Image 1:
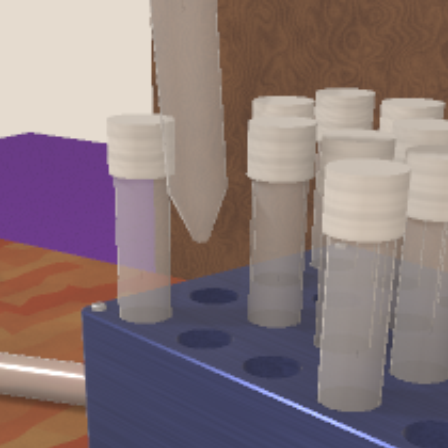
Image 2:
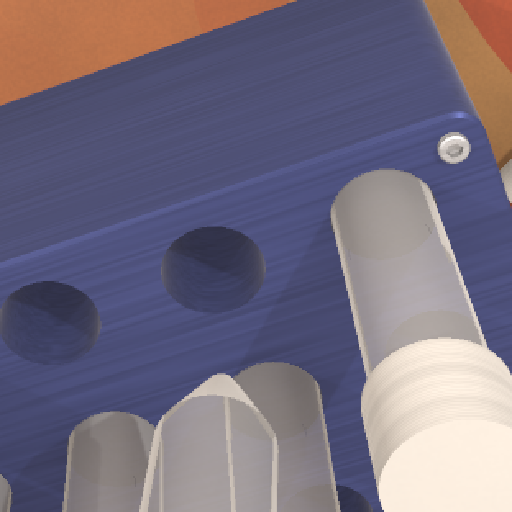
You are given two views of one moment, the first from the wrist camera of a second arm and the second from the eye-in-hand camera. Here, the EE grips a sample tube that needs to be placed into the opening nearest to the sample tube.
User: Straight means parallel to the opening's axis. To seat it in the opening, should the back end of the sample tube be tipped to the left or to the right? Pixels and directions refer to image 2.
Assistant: right
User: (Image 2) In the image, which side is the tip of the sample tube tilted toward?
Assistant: Right
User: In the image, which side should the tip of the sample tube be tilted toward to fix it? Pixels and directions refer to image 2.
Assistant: Left
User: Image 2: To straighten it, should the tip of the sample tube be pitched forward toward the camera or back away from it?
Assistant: The tip should be pitched forward toward the camera.
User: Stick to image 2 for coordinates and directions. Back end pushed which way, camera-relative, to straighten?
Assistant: Away from the camera.
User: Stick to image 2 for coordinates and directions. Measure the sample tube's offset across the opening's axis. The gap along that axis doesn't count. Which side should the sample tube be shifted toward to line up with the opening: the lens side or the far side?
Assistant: the far side
